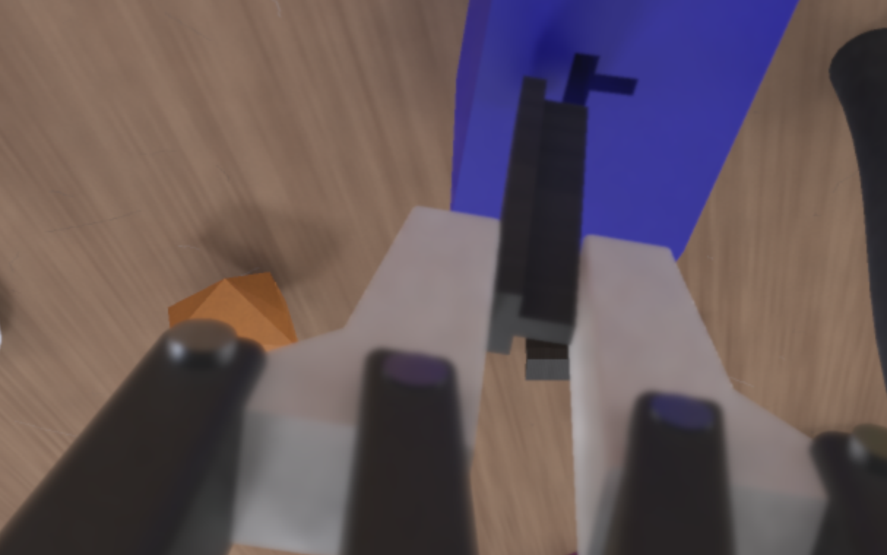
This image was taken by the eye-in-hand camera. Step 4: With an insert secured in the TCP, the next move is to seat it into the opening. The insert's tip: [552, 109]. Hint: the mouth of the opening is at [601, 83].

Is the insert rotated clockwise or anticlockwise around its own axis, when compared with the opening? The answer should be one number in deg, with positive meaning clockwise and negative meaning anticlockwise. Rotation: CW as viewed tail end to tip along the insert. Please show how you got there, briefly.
Across its tip, its midline runs from [518, 103] to [586, 115]
Matched to the opening, that would run from [518, 102] to [586, 116]
So it's rolled about 1° anticlockwise
Answer: -1
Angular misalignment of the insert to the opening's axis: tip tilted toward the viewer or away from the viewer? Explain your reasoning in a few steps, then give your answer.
If it were straight, the insert would be seen about 44° from end-on
It's seen about 36° from end-on
Its tail end leans 44 - 36 = 8° toward the viewer, so its tip points away from the viewer
Answer: Away
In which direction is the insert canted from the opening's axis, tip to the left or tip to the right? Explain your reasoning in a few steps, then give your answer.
Tip at [552, 109]
30 mm back along its center line: [536, 267]
If it were straight, that would be at [561, 290]
The difference has a component of 22.5 px to the left
At about 8.87 px/mm, that's 22.5 / 8.87 = 2.5 mm
Its tail end leans asin(2.5 / 30) = 5° that way, so its tip points to the right
Answer: Right
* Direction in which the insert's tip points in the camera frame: [0.06, -0.63, 0.78]
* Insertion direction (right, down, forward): [-0.03, -0.73, 0.69]
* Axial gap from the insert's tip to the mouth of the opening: 4.4 mm
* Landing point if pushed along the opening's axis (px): [551, 87]
